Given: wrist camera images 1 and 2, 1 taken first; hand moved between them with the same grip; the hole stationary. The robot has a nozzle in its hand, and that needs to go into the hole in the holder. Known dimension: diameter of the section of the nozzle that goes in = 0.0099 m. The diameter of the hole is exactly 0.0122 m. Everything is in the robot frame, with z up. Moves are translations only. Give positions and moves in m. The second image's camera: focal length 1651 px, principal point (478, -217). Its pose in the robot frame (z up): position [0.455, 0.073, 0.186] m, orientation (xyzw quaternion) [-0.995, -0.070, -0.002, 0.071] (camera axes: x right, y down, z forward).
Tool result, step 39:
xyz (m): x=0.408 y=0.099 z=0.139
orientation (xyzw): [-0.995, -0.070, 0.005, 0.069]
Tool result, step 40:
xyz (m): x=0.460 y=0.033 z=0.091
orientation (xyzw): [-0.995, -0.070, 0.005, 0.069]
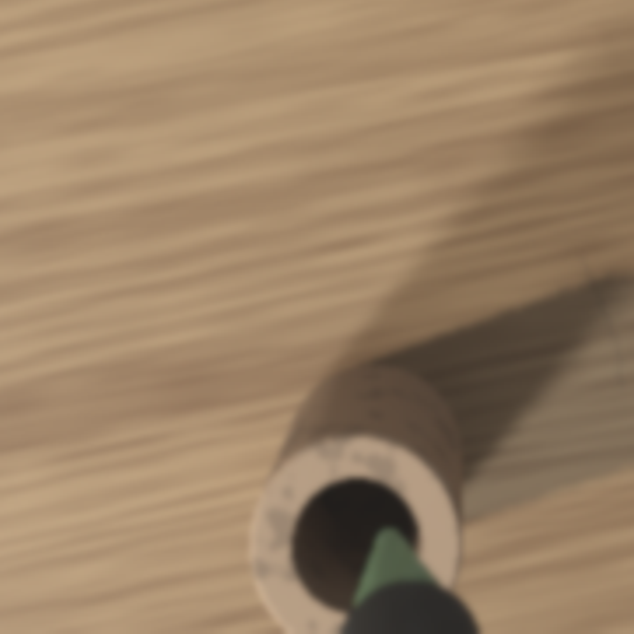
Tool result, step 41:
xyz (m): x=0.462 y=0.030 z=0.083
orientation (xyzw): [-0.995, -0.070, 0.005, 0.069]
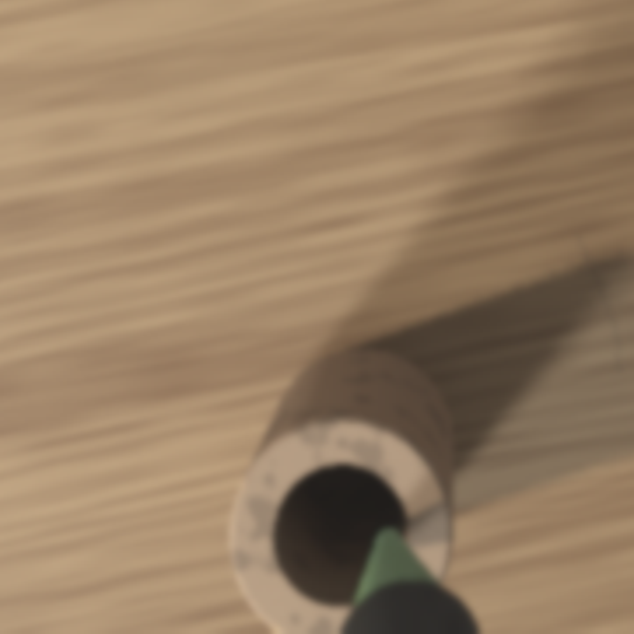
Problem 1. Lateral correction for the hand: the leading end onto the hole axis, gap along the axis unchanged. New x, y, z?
x=0.458 y=0.030 z=0.083

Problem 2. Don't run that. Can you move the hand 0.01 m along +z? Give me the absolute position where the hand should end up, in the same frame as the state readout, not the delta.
x=0.462 y=0.030 z=0.093

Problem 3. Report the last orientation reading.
[-0.995, -0.070, 0.005, 0.069]

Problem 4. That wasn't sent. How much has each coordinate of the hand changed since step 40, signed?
x=0.002 y=-0.003 z=-0.008
